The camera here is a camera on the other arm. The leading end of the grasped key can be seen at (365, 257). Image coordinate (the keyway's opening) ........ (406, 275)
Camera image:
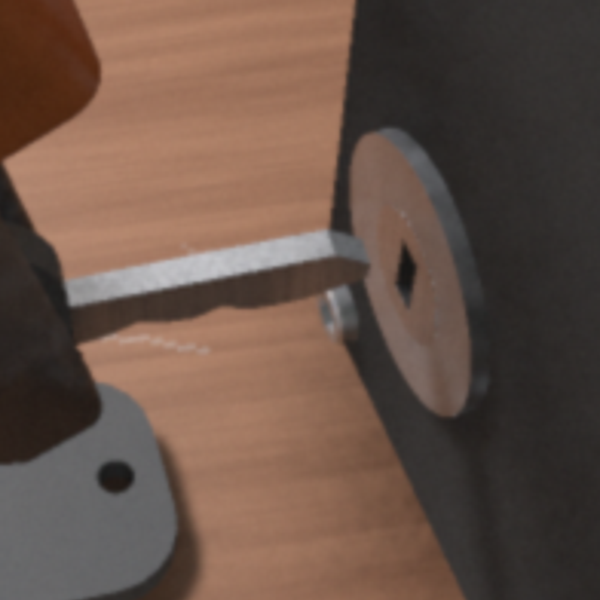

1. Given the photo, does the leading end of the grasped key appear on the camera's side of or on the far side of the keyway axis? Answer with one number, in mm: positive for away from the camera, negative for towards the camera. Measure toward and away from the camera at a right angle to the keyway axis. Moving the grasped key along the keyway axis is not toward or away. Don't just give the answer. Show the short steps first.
Tip at (365, 257), keyway at (406, 275)
Gap along the axis ≈ 4.0 mm
Pushed straight in, it lands at (411, 244)
Its miss has a component of 13.2 px towards the camera
Scale that way ≈ 3.77 px/mm
Offset = 13.2 / 3.77 = 3.5 mm
Answer: -3.5

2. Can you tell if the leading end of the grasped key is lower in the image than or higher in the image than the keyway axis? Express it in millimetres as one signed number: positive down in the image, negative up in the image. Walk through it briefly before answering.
Tip at (365, 257), keyway at (406, 275)
Gap along the axis ≈ 4.0 mm
Pushed straight in, it lands at (411, 244)
Its miss has a component of 28.4 px up in the image
Scale that way ≈ 12.15 px/mm
Offset = 28.4 / 12.15 = 2.3 mm
Answer: -2.3

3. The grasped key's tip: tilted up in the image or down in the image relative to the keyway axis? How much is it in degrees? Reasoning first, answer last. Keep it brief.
Tip at (365, 257)
20 mm back along its center line: (123, 304)
If it were straight, that would be at (131, 324)
The difference has a component of 20.8 px up in the image
At about 12.49 px/mm, that's 20.8 / 12.49 = 1.7 mm
Its tail end leans asin(1.7 / 20) = 5° that way, so its tip points down in the image
Answer: 5° down

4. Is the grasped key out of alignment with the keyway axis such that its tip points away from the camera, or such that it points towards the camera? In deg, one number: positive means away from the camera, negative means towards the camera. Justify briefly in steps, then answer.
Tip at (365, 257)
20 mm back along its center line: (123, 304)
If it were straight, that would be at (131, 324)
The difference has a component of 3.4 px away from the camera
At about 1.94 px/mm, that's 3.4 / 1.94 = 1.8 mm
Its tail end leans asin(1.8 / 20) = 5° that way, so its tip points towards the camera
Answer: -5

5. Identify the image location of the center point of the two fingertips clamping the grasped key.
(31, 354)

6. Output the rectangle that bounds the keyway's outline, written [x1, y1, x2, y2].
[395, 238, 417, 311]

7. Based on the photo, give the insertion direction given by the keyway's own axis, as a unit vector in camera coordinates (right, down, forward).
[0.95, -0.27, 0.14]

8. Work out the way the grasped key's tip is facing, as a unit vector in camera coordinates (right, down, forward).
[0.98, -0.19, 0.05]
